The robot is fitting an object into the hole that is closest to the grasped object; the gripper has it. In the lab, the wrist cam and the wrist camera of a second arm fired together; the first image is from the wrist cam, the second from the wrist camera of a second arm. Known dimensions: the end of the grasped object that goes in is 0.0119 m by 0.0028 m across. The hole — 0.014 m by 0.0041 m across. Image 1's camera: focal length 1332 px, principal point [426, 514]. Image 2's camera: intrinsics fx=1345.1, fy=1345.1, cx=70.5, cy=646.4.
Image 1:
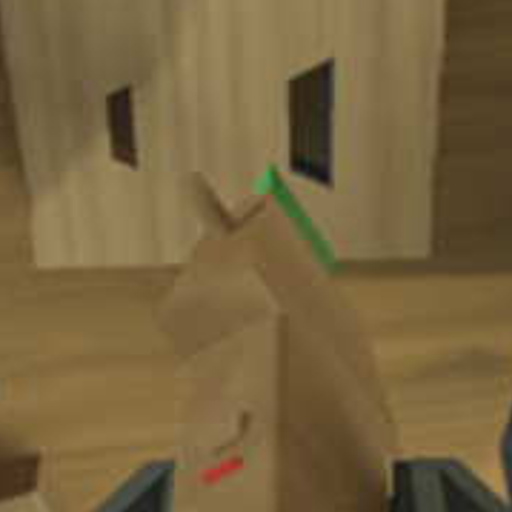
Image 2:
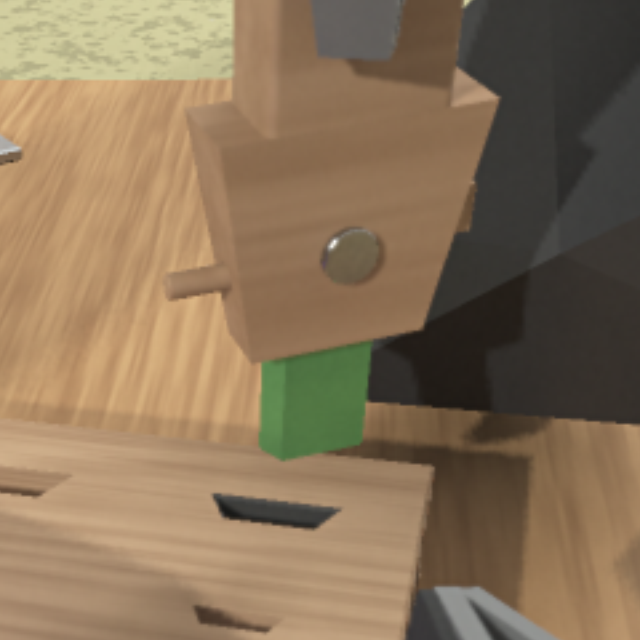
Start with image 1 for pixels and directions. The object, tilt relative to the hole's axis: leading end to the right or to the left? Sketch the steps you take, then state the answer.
Leading end at [290, 212]
30 mm back along its center line: [290, 368]
If it were straight, that would be at [313, 366]
The difference has a component of 23.3 px to the left
At about 11.4 px/mm, that's 23.3 / 11.4 = 2.0 mm
Its rear end leans asin(2.0 / 30) = 4° that way, so its leading end points to the right
=> Right

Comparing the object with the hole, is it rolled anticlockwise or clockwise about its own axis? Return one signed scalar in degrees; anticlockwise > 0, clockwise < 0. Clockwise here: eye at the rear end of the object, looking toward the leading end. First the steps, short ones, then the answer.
Across its leading end, its midline runs from [279, 218] to [301, 206]
Matched to the hole, that would run from [277, 212] to [303, 212]
So it's rolled about 32° anticlockwise
=> 32

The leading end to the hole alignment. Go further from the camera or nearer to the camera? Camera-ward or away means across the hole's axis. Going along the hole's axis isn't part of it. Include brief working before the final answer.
Image 1: leading end at [290, 212], hole at [311, 125]
Image 2: leading end at [316, 446], hole at [272, 512]
Let g be the gap along the axis, d the offset away from image 1's camera, and s the offset to the right in image 1
s ≈ -3.7 mm
In image 1 it looks 8.2 mm out along the axis: 0.39 g + 0.92 d + 0.03 s = 8.2
In image 2 it looks 7.2 mm out along the axis: 0.83 g + 0.55 s = 7.2
Solving: g = 11.1 mm, d = 4.3 mm
=> Nearer
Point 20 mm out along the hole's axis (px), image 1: [327, 207]
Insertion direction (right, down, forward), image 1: [-0.14, -0.63, 0.77]
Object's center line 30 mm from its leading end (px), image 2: [335, 172]
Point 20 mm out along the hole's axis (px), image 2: [280, 352]
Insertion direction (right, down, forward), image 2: [0.05, 0.77, 0.63]
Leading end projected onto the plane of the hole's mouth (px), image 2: [310, 532]
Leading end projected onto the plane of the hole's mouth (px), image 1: [284, 167]
